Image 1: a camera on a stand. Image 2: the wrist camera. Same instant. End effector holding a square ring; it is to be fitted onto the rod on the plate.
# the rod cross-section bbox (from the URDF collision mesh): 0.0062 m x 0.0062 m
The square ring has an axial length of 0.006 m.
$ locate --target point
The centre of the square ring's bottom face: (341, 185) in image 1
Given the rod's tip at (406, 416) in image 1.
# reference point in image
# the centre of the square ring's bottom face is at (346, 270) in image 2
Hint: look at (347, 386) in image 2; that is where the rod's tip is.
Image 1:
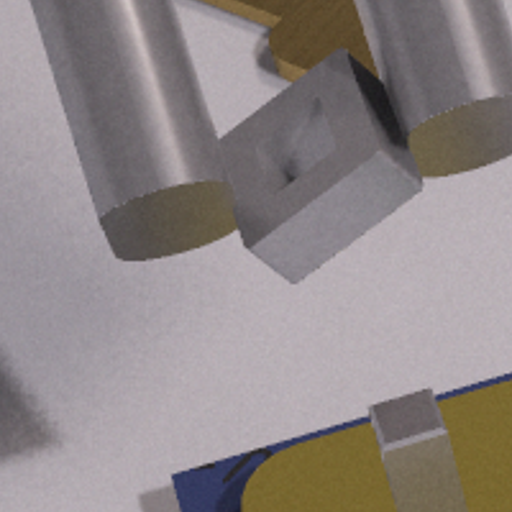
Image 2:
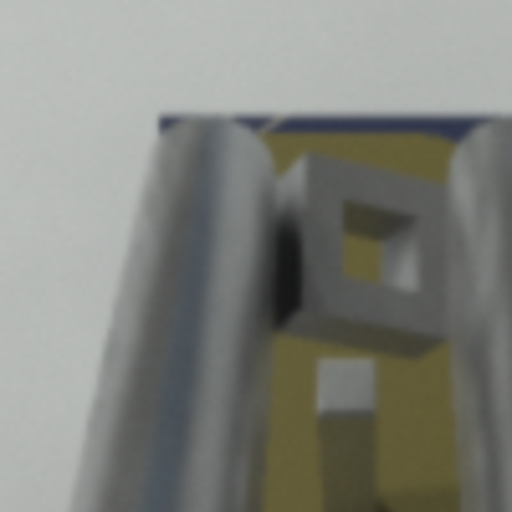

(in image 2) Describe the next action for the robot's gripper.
Tilt the square ring's top 28° left and 3° away from the camera, pivoting on its bottom. Move the square ring 0.7 mm away from the camera. Then guide it straight on.
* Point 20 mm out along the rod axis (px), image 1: (366, 267)
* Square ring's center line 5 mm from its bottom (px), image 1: (304, 154)
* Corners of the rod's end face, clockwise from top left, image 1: (372, 405), (426, 388), (441, 427), (385, 444)
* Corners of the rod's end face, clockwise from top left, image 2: (322, 363), (372, 363), (372, 410), (321, 410)
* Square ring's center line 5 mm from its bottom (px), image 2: (372, 250)
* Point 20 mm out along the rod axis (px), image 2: (345, 308)
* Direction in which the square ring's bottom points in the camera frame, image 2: [-0.46, 0.43, 0.78]
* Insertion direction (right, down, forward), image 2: [0.00, 0.52, 0.86]
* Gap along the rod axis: 29.6 mm
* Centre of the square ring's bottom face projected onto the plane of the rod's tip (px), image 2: (348, 393)
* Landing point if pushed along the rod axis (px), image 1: (403, 411)
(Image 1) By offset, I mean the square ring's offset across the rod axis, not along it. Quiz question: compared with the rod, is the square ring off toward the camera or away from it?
Away from it
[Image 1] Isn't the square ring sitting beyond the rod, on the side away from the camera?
Yes
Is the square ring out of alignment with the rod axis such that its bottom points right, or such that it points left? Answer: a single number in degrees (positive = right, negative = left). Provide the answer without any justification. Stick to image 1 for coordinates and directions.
28
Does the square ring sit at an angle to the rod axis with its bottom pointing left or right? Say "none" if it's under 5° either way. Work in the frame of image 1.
Right
